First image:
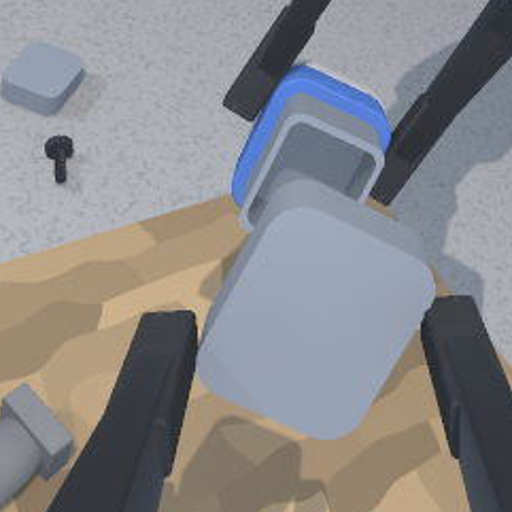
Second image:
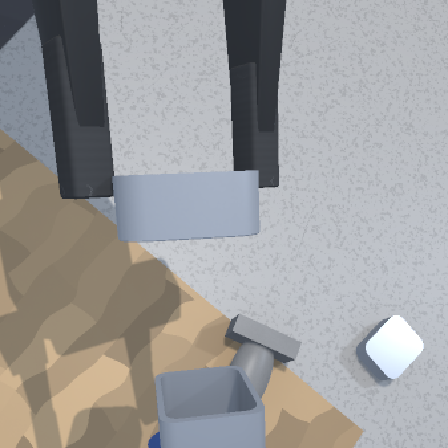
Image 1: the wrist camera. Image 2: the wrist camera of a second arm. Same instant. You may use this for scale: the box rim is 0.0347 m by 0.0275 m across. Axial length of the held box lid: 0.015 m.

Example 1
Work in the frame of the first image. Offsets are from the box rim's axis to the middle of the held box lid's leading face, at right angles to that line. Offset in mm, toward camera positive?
-4.3 mm
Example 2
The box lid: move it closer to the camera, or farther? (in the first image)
Closer
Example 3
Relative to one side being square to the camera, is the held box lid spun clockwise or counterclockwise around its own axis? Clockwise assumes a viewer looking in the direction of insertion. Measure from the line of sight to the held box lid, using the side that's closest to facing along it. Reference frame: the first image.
Clockwise
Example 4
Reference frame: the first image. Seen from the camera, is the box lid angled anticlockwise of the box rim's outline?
No
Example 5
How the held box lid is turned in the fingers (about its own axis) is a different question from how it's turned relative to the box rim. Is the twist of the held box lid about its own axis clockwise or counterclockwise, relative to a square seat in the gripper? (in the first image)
Clockwise
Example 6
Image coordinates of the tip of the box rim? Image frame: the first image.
(311, 189)
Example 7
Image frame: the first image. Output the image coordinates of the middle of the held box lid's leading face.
(314, 289)
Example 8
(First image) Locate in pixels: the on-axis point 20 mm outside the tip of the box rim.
(312, 220)
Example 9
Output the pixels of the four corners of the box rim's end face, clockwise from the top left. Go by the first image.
(292, 107), (390, 153), (329, 268), (233, 225)
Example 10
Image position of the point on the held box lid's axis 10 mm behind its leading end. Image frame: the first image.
(315, 314)
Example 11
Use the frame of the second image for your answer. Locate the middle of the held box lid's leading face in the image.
(186, 230)
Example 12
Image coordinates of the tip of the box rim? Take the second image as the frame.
(205, 390)
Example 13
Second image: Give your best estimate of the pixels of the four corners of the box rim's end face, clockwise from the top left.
(154, 373), (240, 364), (268, 411), (159, 424)
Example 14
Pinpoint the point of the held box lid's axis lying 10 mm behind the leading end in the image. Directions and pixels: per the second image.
(184, 192)
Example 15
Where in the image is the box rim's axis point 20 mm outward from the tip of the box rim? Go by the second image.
(201, 323)
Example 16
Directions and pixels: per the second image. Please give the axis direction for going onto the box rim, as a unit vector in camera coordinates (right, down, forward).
[0.04, 0.96, 0.27]
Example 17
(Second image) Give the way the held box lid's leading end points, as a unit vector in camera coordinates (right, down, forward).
[0.04, 0.96, 0.27]
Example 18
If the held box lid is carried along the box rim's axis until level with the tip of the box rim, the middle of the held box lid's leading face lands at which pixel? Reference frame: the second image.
(196, 386)
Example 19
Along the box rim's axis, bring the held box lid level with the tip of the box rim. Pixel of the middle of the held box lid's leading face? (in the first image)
(312, 205)
